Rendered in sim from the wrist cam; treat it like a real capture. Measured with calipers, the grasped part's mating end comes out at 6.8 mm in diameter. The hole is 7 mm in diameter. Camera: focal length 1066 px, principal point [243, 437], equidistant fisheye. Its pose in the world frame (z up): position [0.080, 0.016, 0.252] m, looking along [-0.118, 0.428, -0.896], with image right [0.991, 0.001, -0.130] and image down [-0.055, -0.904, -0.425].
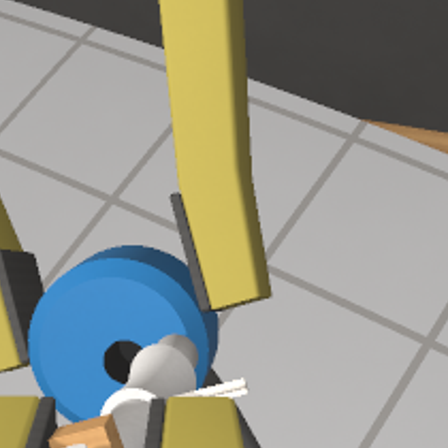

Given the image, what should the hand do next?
Swing the grasped part's back end 3 degrees up in the image, pivoting on its tip. Shift the grasped part 8.0 mm left and 1.5 mm down in the image. Then slide it straight in.
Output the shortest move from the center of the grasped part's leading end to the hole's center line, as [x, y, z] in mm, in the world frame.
[-8.1, -0.5, -0.5]
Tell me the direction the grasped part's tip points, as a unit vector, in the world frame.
[0.01, 0.73, -0.68]
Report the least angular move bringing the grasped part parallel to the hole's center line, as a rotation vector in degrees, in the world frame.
[-3, 1, 1]
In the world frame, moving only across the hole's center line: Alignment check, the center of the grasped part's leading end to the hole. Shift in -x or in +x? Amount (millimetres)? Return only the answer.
-x, 8.1 mm
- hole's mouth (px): [125, 362]
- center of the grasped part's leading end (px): [176, 355]
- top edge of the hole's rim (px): [124, 339]
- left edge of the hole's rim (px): [103, 361]
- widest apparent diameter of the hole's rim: 46 px
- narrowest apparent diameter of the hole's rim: 43 px
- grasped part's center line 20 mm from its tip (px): [152, 400]
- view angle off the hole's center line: 19 degrees
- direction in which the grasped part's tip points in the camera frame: [0.10, -0.37, 0.92]
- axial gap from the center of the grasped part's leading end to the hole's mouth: 0.8 mm
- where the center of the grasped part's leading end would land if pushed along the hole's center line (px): [177, 353]
